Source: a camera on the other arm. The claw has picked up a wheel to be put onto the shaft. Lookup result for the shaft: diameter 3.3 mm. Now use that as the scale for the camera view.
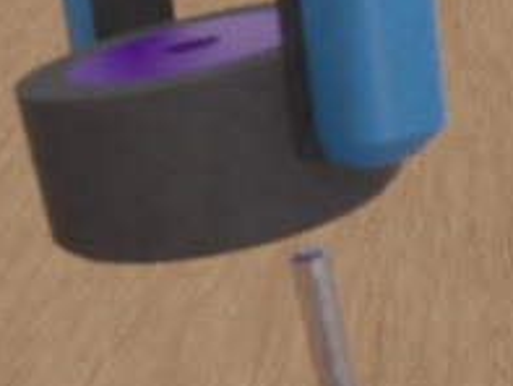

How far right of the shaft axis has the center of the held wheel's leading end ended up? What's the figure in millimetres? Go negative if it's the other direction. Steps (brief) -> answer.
Leading end at (226, 201), shaft at (307, 249)
Gap along the axis ≈ 5.1 mm
Pushed straight on, it lands at (239, 261)
Its miss has a component of 68.8 px left
Scale that way ≈ 12.39 px/mm
Offset = 68.8 / 12.39 = 5.6 mm
Answer: -5.6

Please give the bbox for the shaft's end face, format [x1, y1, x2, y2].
[293, 244, 321, 254]

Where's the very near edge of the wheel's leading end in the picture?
(233, 256)

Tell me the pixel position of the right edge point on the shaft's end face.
(321, 246)

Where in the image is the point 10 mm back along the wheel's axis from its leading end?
(199, 82)

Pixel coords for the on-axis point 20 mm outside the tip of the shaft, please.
(256, 8)

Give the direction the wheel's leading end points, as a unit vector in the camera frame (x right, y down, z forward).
[0.23, 0.93, 0.27]

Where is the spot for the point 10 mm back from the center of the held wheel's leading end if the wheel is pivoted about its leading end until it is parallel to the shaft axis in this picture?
(199, 82)

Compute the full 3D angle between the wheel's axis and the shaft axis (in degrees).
0
